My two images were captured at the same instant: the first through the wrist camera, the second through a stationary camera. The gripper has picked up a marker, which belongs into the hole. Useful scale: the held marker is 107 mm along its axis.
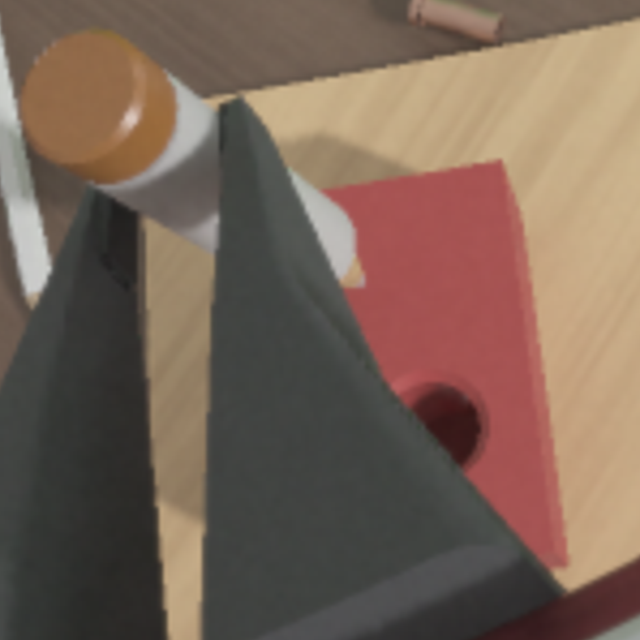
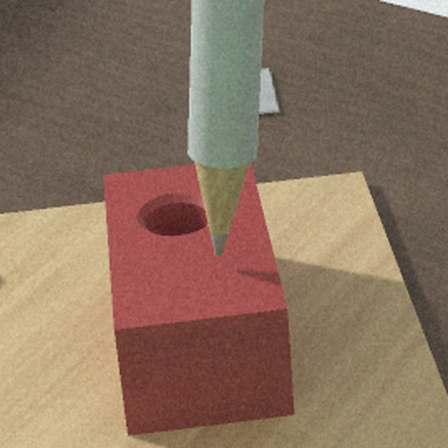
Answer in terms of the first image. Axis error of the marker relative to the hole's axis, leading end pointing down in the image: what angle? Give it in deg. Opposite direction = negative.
-4
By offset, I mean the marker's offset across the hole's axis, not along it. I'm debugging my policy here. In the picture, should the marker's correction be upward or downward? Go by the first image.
Downward
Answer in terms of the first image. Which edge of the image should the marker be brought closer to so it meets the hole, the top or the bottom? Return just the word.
bottom
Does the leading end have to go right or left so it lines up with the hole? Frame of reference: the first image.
Right
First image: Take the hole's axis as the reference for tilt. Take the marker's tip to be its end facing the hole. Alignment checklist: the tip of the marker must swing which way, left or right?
left
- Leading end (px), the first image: (361, 282)
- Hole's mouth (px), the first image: (428, 427)
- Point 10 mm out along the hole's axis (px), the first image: (418, 417)
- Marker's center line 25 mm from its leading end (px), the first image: (314, 252)
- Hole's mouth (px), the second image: (176, 213)
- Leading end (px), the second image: (218, 254)
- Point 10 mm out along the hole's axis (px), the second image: (173, 182)
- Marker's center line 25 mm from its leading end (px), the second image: (221, 167)
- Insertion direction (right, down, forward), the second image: [0.08, 0.90, 0.44]
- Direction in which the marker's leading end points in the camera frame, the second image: [-0.03, 0.93, 0.38]
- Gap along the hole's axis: 3.8 mm
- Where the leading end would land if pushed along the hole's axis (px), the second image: (219, 267)
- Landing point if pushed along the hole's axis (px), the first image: (365, 288)
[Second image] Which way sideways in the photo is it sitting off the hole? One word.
right
